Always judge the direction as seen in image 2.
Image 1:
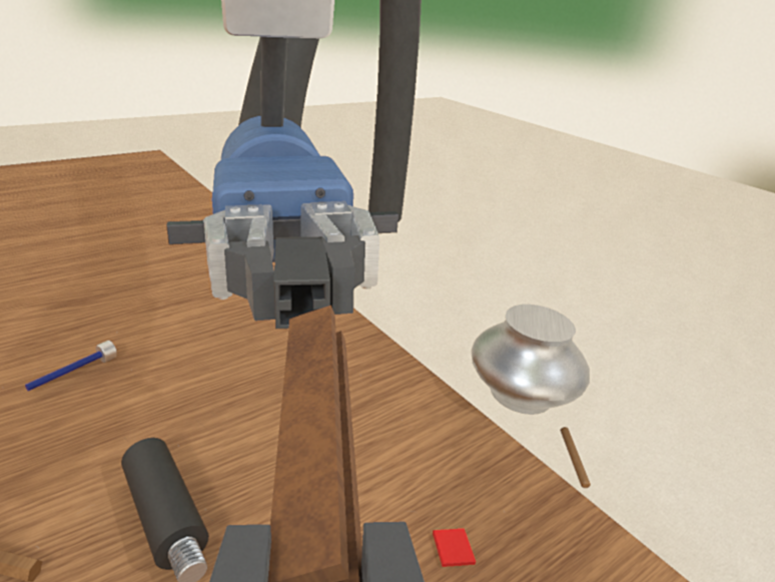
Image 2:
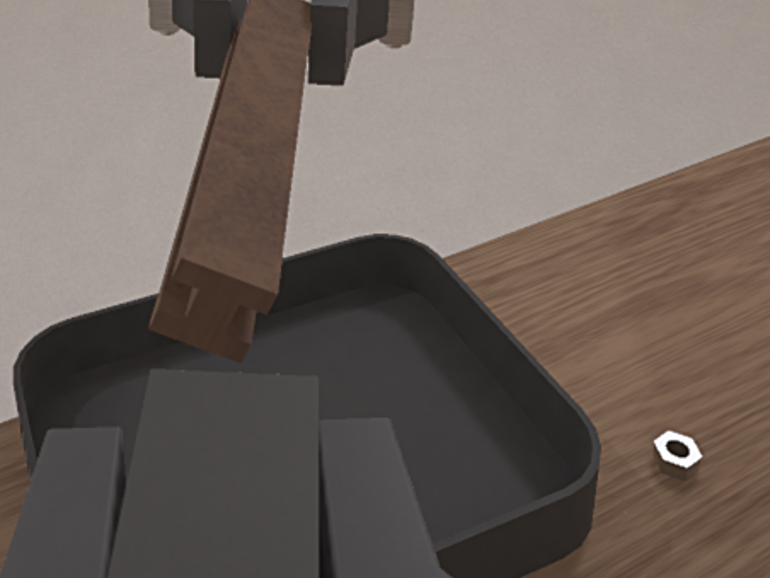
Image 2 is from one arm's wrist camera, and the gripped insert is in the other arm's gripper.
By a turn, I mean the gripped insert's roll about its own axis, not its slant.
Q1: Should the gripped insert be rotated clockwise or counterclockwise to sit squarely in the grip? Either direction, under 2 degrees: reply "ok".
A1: counterclockwise

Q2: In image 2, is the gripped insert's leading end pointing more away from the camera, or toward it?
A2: toward
